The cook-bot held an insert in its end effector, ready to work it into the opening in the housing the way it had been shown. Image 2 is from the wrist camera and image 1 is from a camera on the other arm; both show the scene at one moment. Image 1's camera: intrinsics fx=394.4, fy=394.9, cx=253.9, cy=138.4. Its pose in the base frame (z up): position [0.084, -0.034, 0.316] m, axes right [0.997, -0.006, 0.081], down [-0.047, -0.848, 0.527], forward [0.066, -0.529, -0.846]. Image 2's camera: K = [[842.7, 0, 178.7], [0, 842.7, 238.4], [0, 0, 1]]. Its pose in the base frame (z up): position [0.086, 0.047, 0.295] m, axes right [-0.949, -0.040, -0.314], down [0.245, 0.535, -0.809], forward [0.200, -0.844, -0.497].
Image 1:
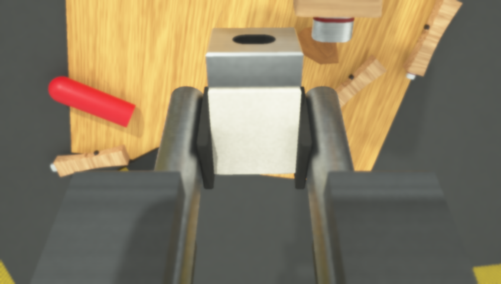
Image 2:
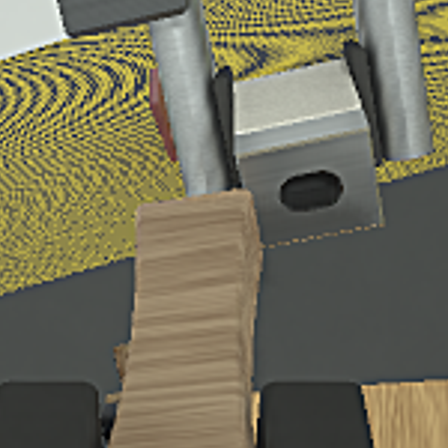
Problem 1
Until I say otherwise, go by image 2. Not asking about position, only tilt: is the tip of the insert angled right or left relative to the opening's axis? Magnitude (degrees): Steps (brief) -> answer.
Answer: Tip at (201, 213)
30 mm back along its center line: (193, 338)
If it were straight, that would be at (194, 337)
The difference has a component of 1.2 px left
At about 8.54 px/mm, that's 1.2 / 8.54 = 0.1 mm
Its rear end leans asin(0.1 / 30) = 0° that way
Answer: 0°

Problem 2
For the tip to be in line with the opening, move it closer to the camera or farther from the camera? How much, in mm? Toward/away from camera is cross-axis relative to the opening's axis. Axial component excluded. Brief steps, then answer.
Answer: Image 2: tip at (201, 213), opening at (310, 191)
Image 1: tip at (331, 38), opening at (254, 39)
Let g be the gap along the axis, d the offset away from image 2's camera, and s the offset to the right in image 2
s ≈ -16.1 mm
In image 2 it looks 0.1 mm out along the axis: 0.47 g + 0.87 d + 0.12 s = 0.1
In image 1 it looks 0.2 mm out along the axis: 0.94 g + 0.33 d + 0.05 s = 0.2
Solving: g = 0.3 mm, d = 2.2 mm
Answer: 2.2 mm closer
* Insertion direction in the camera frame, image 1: [0.00, 0.83, 0.55]
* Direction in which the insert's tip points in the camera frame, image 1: [0.00, 0.83, 0.55]
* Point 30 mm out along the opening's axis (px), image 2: (333, 313)
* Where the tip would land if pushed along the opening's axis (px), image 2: (201, 212)
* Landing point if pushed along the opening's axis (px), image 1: (331, 38)
